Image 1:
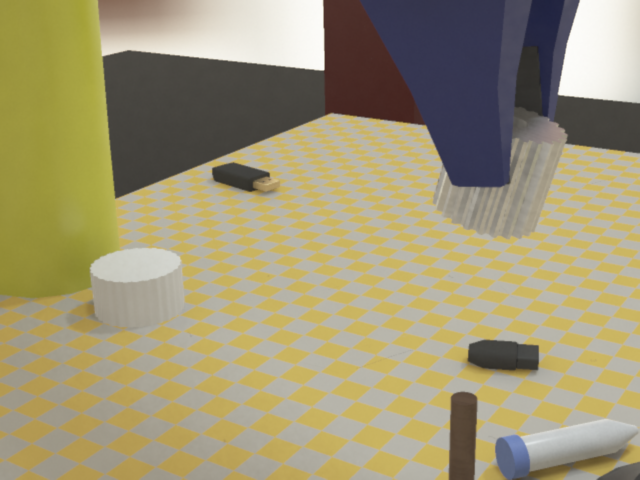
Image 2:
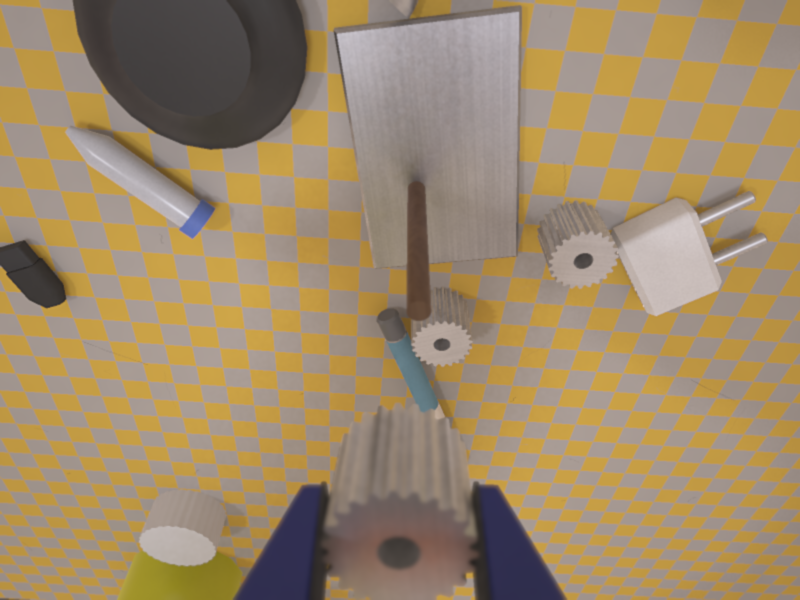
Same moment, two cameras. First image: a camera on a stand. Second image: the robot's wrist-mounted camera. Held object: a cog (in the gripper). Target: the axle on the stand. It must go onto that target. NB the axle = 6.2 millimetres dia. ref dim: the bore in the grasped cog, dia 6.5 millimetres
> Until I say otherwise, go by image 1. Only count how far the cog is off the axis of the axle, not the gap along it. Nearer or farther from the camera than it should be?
farther
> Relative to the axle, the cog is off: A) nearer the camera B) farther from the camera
B
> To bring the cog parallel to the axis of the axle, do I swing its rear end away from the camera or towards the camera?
Away
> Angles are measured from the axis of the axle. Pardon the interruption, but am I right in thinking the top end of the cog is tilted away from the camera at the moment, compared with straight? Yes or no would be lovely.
No
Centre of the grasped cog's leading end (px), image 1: (483, 213)
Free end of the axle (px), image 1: (464, 398)
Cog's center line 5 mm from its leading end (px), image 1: (490, 192)
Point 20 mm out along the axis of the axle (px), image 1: (466, 319)
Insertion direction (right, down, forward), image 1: [0.02, 0.93, 0.36]
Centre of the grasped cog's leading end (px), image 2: (402, 456)
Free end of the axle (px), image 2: (418, 311)
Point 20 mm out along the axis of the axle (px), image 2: (420, 368)
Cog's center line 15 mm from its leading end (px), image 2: (400, 519)
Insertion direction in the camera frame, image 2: [0.01, -0.61, 0.80]
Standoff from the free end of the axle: 44.3 mm
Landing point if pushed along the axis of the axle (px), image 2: (404, 305)
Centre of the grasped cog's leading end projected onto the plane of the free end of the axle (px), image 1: (476, 393)
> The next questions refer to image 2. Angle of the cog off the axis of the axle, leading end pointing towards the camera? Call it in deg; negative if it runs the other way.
-15
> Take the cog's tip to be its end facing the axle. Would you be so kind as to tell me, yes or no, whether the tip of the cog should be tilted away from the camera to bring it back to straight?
No
